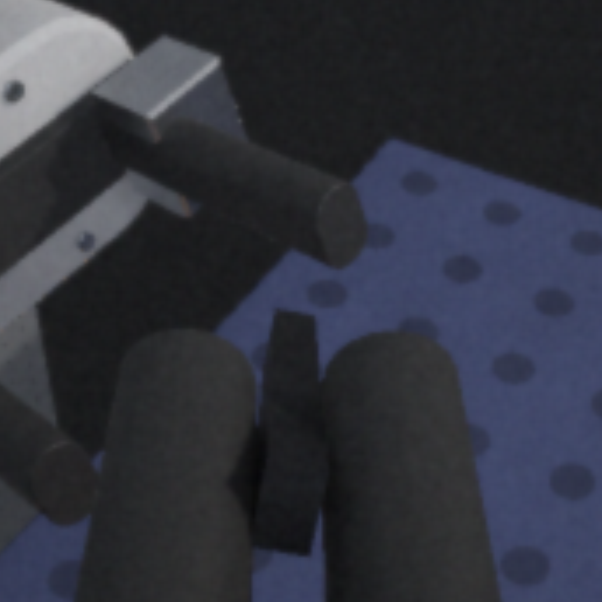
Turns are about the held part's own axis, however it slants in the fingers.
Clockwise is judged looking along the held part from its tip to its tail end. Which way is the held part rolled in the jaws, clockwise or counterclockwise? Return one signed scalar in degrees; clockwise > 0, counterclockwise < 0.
-11
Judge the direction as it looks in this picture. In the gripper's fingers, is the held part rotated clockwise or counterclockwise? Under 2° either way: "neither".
Clockwise
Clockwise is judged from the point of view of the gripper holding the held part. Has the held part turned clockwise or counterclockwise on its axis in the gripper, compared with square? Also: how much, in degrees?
Clockwise, 11°
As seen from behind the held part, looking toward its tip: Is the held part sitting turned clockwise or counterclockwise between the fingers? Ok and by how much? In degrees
Clockwise, 11°
